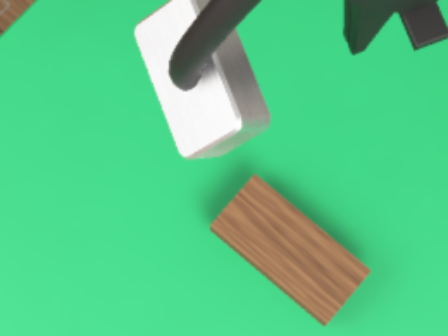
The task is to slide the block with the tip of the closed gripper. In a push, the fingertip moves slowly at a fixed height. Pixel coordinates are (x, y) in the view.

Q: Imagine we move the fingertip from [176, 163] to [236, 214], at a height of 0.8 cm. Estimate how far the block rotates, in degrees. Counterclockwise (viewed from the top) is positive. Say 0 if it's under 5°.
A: 0
